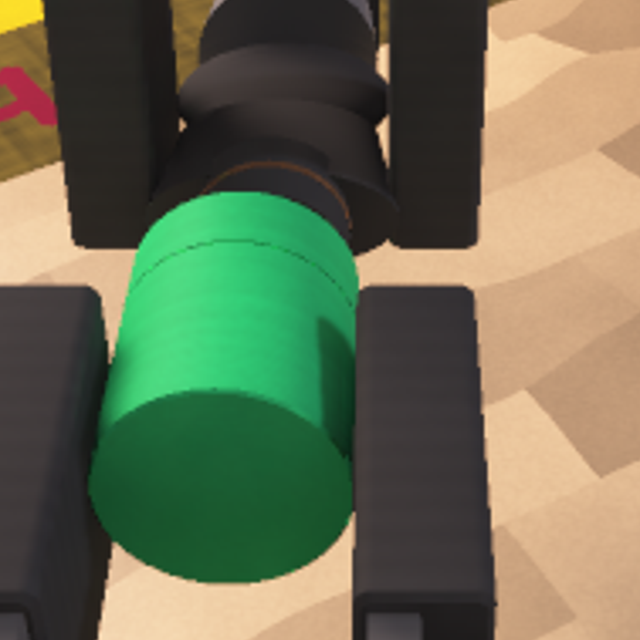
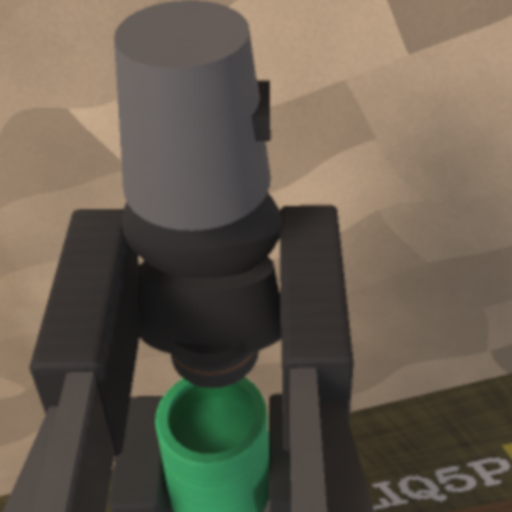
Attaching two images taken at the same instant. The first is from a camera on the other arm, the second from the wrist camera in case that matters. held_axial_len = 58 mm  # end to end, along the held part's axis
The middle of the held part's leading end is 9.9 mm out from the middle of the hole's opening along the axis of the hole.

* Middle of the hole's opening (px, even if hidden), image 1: [245, 283]
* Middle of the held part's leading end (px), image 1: [268, 258]
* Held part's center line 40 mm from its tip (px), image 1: [289, 44]
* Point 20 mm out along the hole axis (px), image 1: [261, 152]
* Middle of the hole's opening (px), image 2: [211, 413]
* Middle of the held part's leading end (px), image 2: [215, 353]
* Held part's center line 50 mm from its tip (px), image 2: [188, 93]
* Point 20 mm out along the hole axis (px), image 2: [202, 336]
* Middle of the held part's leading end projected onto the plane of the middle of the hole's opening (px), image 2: [219, 389]
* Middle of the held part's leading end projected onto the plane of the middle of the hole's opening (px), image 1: [261, 328]
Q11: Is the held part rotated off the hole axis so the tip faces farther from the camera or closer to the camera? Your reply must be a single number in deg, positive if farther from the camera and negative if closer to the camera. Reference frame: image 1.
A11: 0.0
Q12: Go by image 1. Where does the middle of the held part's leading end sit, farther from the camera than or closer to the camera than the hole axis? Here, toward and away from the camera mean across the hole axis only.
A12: Farther
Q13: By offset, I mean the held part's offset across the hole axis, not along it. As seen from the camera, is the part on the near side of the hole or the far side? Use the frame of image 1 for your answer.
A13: far
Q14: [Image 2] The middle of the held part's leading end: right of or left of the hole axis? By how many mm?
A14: Right, 1.7 mm
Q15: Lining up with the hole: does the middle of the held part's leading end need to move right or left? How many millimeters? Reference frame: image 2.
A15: Left, 1.7 mm
